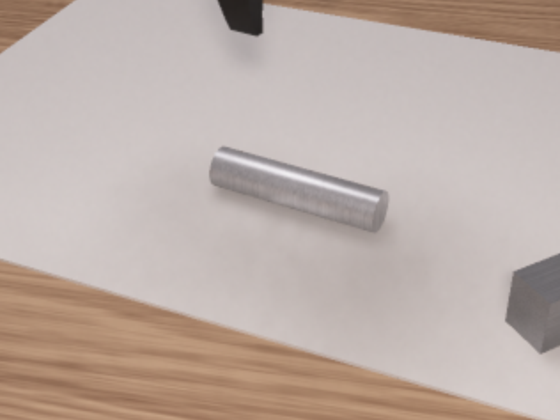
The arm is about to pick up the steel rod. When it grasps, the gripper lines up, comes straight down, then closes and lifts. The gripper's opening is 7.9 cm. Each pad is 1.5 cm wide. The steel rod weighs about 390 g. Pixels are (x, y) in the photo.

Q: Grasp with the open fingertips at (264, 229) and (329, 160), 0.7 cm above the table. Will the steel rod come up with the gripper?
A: Yes
